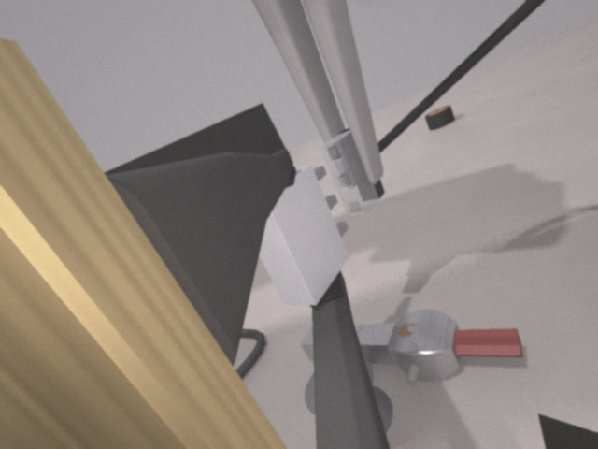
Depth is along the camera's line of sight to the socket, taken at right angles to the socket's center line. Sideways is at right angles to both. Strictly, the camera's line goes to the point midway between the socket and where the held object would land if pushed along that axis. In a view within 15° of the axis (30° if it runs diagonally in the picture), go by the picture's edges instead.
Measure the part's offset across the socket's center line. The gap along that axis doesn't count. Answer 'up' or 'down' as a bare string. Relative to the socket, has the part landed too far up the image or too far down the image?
down
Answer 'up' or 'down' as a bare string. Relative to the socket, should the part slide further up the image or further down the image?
up
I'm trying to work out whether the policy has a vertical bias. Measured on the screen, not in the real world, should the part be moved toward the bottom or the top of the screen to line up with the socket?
Top
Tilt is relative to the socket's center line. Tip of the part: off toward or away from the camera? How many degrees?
Away, 2°
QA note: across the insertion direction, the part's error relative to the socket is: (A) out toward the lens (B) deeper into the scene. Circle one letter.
B
